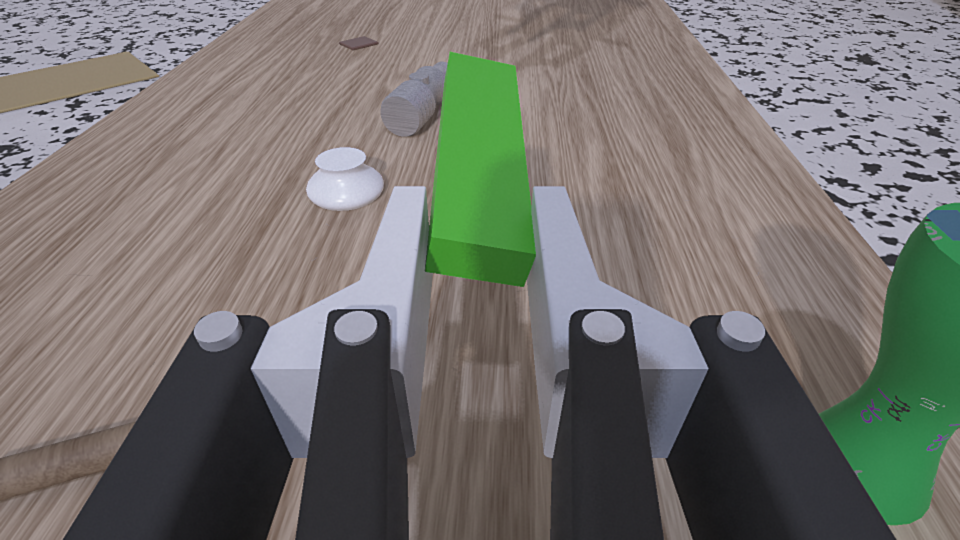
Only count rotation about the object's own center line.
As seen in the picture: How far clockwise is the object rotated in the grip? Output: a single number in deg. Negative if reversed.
12.3
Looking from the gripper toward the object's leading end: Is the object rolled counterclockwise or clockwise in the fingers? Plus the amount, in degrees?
Clockwise, 12.3°
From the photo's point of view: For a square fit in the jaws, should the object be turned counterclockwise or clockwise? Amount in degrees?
Counterclockwise, 12.3°
